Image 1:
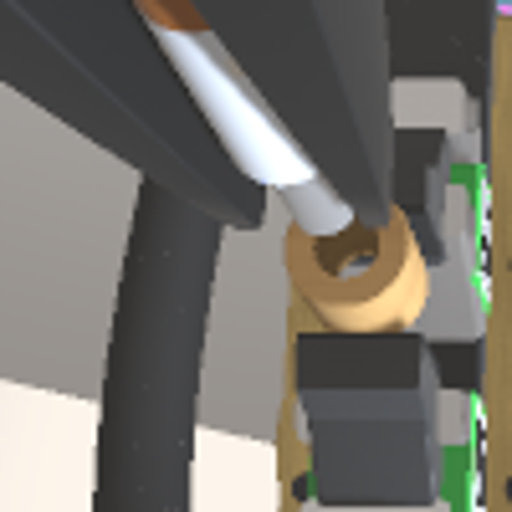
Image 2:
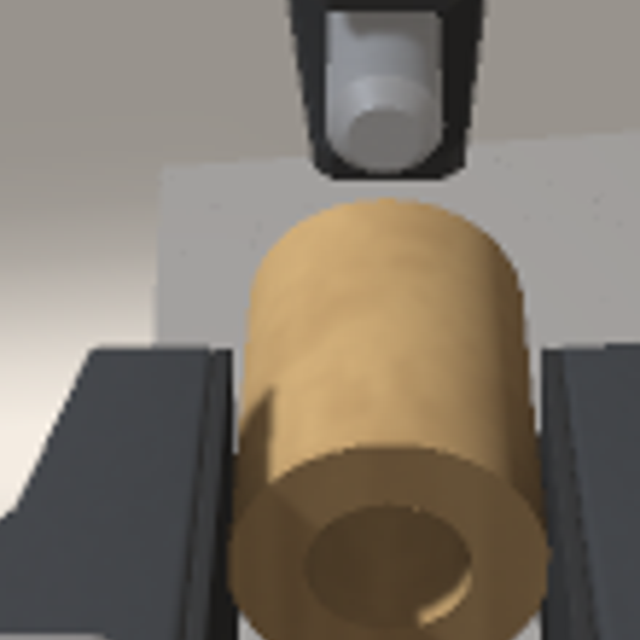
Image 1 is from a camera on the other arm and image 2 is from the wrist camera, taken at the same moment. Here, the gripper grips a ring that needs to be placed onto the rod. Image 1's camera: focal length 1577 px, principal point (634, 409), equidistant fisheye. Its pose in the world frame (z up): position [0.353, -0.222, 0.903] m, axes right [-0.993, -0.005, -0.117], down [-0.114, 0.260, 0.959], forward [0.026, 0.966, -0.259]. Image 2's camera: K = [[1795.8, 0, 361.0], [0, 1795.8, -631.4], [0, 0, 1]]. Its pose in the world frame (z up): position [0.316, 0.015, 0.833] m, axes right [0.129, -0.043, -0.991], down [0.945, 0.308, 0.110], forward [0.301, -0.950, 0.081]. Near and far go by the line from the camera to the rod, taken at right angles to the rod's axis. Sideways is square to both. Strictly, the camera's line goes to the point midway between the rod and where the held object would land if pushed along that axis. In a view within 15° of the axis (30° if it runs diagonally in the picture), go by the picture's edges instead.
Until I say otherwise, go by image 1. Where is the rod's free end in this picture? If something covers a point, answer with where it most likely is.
(325, 207)
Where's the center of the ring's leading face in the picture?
(346, 245)
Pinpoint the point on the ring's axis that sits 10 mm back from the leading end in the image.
(361, 273)
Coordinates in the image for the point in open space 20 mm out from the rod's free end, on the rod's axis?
(357, 266)
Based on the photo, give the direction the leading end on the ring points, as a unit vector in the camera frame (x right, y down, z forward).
[0.00, -0.22, -0.97]
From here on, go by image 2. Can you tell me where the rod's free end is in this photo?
(384, 139)
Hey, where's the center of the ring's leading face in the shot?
(386, 305)
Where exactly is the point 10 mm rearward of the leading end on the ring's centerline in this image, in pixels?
(387, 473)
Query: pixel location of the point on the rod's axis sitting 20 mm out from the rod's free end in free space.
(387, 430)
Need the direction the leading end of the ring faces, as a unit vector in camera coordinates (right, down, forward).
[0.00, -0.30, 0.95]
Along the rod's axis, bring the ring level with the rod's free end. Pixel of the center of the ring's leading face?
(384, 139)
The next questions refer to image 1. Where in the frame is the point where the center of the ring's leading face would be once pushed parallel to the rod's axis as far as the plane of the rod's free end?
(325, 207)
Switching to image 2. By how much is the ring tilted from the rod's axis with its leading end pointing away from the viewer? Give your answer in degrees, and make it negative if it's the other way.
0
